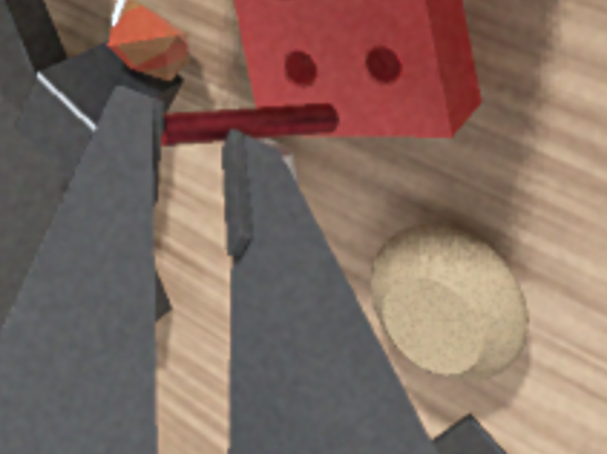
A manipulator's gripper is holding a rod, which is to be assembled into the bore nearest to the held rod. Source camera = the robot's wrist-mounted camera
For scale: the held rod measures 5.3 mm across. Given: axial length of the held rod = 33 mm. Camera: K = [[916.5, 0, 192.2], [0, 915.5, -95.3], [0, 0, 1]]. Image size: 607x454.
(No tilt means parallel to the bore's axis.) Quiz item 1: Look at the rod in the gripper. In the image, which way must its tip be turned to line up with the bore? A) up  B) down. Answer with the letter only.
A
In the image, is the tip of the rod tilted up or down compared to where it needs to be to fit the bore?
down
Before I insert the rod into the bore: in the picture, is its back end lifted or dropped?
Lifted
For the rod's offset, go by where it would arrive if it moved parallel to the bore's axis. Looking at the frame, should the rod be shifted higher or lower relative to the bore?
Higher
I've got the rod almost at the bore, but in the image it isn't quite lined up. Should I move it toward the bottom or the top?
top
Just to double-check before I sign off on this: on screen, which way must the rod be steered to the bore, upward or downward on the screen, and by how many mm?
Upward, 4.4 mm
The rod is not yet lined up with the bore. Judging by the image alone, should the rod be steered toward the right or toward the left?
Toward the right
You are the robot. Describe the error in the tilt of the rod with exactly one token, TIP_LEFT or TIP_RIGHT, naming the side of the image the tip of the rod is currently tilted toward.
TIP_RIGHT
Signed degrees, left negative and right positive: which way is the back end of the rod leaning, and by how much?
-34.0°
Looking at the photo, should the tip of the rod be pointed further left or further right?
It should be pointed further left.
